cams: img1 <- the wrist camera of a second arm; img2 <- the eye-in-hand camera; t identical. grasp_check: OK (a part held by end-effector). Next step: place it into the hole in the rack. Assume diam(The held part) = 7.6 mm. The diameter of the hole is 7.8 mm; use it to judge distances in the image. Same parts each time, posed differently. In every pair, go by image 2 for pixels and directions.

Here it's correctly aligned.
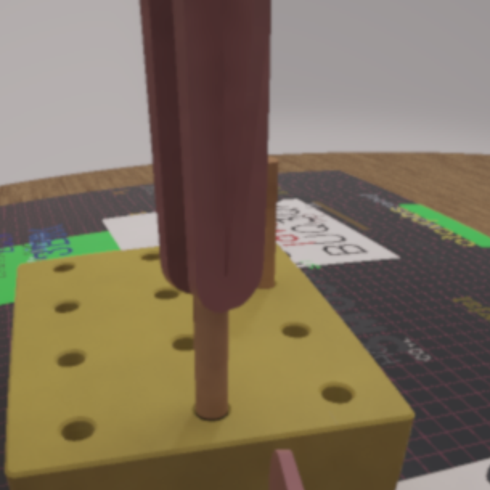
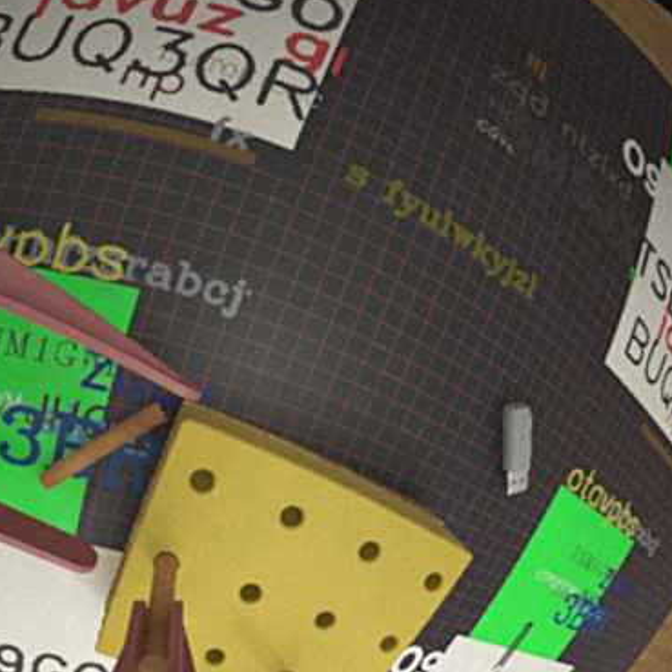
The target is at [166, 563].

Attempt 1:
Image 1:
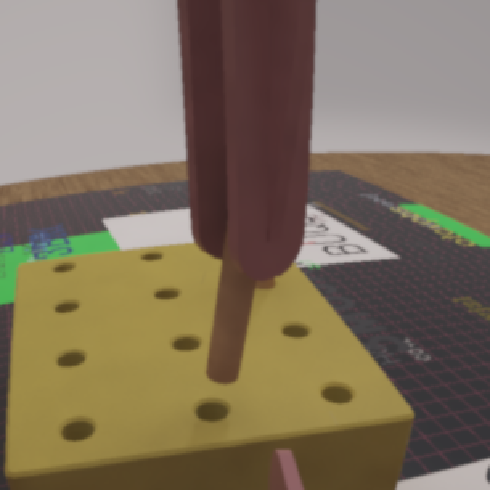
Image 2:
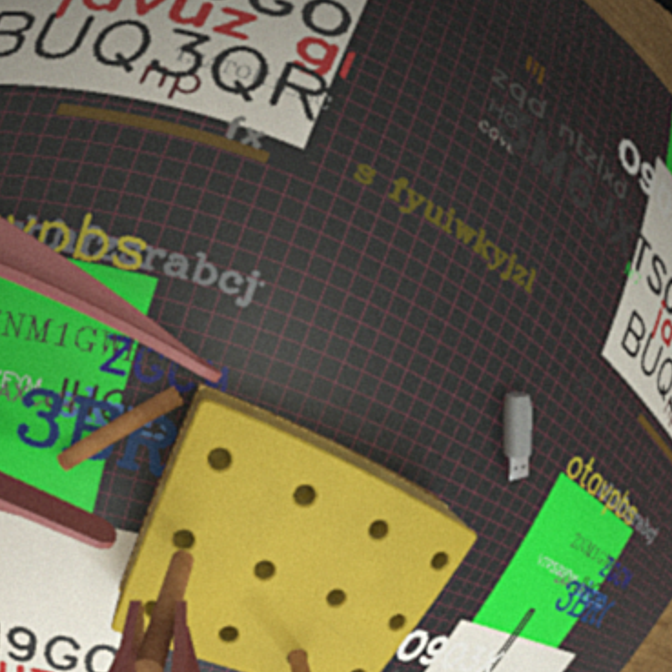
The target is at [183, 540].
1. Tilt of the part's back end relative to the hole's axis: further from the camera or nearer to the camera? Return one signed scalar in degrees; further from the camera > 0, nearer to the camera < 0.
+4
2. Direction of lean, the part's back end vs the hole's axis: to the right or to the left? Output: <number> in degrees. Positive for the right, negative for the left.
-8
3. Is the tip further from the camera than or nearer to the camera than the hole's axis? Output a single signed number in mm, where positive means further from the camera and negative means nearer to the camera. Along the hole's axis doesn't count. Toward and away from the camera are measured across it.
+3

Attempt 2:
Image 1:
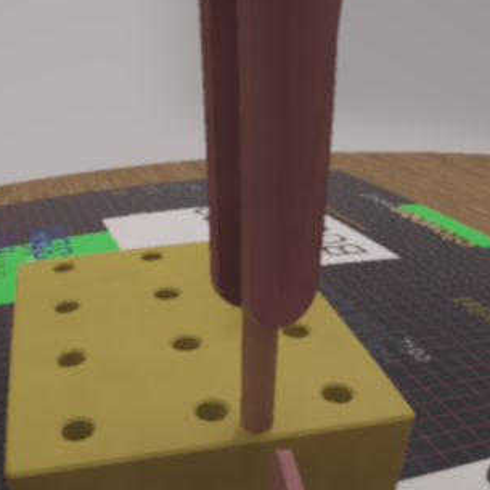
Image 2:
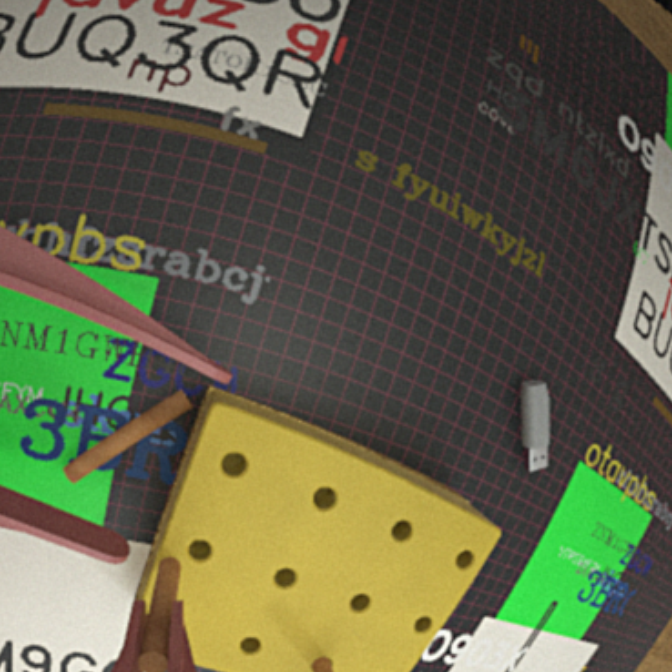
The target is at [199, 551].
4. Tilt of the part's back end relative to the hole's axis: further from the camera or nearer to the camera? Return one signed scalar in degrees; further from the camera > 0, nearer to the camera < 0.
-2
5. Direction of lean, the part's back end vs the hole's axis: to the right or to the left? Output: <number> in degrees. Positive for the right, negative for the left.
-2
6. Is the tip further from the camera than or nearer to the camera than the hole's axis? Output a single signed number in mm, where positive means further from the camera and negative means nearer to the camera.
+6

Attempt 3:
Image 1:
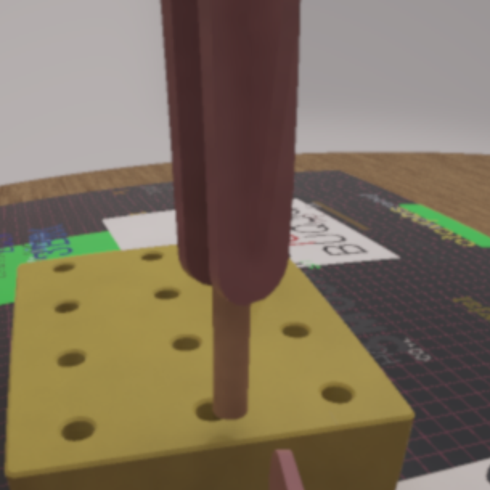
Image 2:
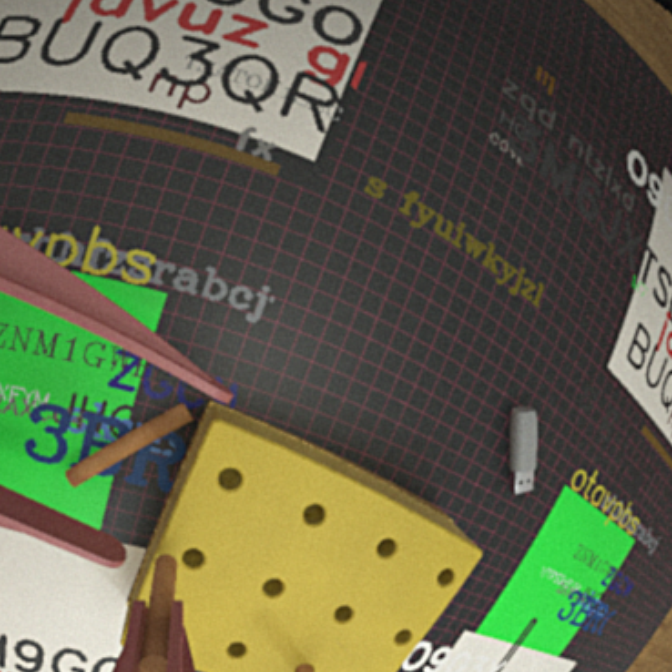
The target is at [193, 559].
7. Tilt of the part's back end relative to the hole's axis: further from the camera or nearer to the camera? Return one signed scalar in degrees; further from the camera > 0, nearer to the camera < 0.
0
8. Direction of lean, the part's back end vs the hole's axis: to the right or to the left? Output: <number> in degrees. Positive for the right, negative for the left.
0
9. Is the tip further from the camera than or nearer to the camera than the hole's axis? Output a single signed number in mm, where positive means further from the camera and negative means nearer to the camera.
-1
